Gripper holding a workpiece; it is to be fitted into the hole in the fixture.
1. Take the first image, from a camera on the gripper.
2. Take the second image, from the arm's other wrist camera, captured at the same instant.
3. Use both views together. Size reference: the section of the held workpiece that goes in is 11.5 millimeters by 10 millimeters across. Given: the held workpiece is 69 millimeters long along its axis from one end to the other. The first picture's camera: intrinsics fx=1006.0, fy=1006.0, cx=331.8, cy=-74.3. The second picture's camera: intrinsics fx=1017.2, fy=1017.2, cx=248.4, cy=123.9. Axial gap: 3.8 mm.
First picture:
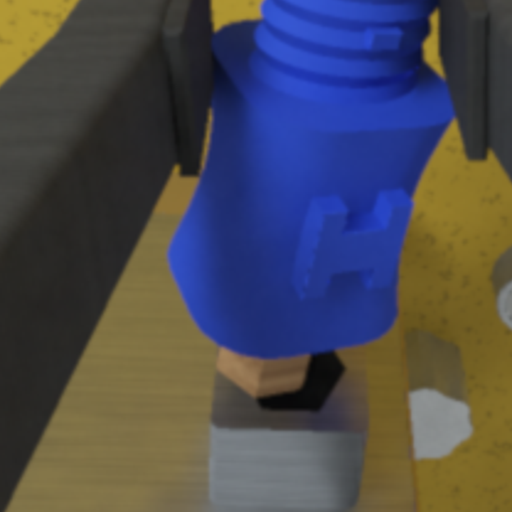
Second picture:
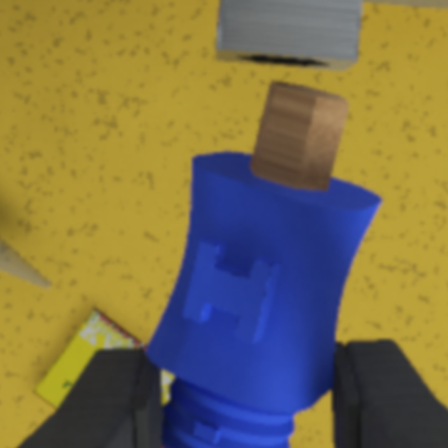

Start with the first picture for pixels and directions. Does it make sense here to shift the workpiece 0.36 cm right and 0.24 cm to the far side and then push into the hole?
Not yet. Tilt the workpiece's tail end 8.4° left and 10.6° to the near side, pivoting on its tip. Turn it 23.2° clockwise, as seen from its tail end. Then make that move, and guide it straight in.

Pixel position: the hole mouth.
[291, 367]

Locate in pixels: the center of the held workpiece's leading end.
[261, 361]

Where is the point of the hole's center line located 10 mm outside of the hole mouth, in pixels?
[296, 311]

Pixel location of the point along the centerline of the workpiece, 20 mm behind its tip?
[297, 220]

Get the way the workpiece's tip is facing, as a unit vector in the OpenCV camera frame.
[-0.22, 0.92, 0.32]

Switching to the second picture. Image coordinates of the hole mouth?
[283, 60]

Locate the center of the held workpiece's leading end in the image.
[309, 90]

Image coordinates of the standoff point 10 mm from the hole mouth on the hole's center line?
[277, 135]

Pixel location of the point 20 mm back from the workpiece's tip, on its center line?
[273, 234]

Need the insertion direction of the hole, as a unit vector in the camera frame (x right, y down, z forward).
[0.08, -1.00, 0.03]

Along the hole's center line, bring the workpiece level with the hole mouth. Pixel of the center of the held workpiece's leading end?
[312, 61]

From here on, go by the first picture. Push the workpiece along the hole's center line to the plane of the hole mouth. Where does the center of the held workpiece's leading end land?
[260, 382]

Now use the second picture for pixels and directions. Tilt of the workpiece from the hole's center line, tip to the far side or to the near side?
Near side

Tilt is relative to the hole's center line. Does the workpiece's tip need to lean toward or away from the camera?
It needs to lean away from the camera.
